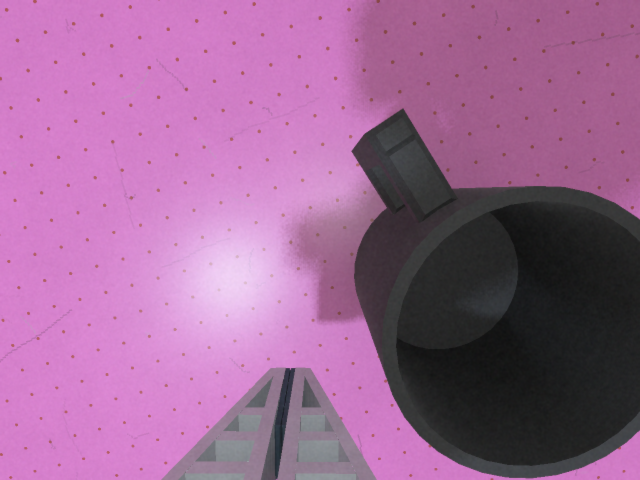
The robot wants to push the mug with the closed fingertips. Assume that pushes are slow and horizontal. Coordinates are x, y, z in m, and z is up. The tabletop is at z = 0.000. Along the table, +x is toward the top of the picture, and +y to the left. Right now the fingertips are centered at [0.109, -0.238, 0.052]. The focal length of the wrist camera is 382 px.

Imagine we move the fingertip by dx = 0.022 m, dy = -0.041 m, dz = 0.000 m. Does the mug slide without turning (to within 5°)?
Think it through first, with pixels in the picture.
The push goes from [290, 388] to [424, 320].
In the picture, it goes mostly right.
The center of mass is at [456, 278]. Projected to the push's height, it's at [478, 292].
The push's line passes through the center of mass.
Pushing right, through the center of mass, slides it with almost no turn.
Answer: Yes.

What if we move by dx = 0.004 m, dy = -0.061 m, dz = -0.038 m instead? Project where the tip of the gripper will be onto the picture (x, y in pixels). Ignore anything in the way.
[445, 332]

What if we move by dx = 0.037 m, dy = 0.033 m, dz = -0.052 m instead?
[224, 249]

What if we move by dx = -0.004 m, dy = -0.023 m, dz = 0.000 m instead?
[362, 400]

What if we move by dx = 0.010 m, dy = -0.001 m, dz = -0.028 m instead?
[299, 327]

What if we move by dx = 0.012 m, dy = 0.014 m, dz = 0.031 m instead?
[221, 406]

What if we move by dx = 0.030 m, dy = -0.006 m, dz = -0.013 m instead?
[309, 286]

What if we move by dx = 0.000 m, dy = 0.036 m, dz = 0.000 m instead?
[177, 388]
